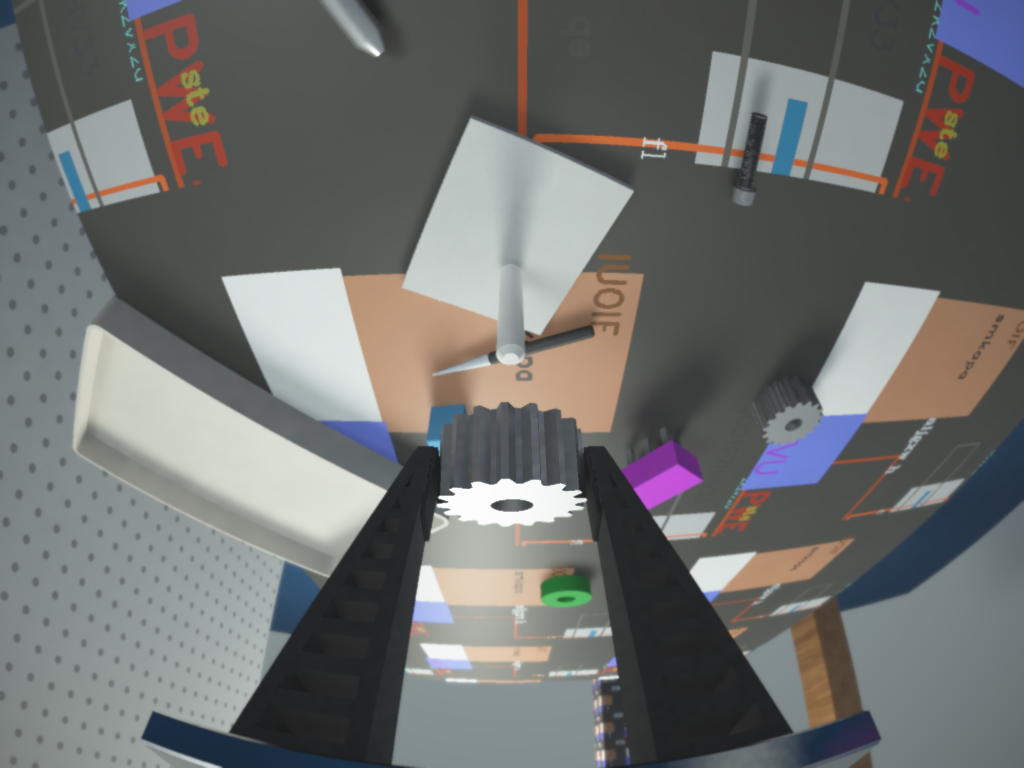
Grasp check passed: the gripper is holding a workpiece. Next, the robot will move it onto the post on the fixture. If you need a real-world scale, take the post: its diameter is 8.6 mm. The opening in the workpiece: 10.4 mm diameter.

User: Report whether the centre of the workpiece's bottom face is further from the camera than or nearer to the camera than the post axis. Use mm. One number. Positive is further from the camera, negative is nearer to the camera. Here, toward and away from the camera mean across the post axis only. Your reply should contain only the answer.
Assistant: -2.4

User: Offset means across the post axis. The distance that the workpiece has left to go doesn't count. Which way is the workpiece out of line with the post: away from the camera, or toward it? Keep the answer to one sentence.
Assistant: It is out of line toward the camera.

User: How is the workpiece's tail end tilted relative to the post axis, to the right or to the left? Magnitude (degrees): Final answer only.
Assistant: 1 deg right

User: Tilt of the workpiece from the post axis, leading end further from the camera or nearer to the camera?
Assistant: Nearer

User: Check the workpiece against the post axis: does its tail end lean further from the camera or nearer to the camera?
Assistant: Further
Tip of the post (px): (510, 359)
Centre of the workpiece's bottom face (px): (510, 436)
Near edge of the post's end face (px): (510, 353)
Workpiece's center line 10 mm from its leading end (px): (511, 473)
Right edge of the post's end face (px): (518, 359)
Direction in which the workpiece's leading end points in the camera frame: [-0.01, -0.84, 0.54]
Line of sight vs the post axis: 44 deg
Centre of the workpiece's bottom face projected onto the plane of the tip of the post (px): (510, 353)
